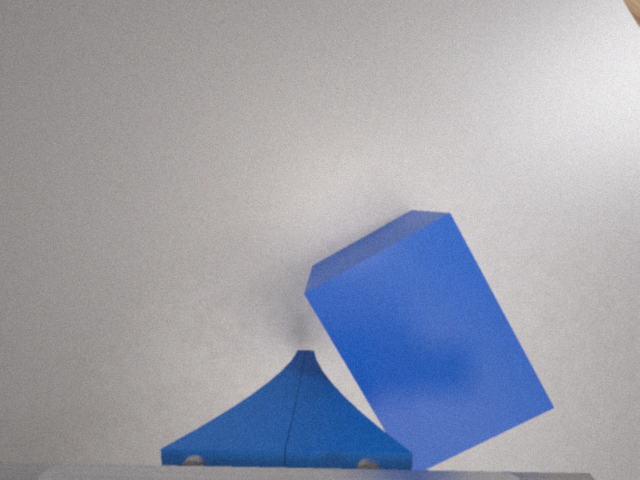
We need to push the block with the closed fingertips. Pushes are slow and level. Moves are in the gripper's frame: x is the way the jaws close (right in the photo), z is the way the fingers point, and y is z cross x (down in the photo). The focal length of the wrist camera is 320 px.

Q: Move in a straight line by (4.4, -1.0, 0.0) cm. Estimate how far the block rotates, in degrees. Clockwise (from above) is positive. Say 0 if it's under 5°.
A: -38

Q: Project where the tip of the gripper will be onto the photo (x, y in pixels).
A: (420, 342)

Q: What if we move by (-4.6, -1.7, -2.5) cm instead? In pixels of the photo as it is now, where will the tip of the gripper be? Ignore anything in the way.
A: (153, 355)

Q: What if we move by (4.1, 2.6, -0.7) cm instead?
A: (414, 443)

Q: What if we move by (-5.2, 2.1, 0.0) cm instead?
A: (180, 413)
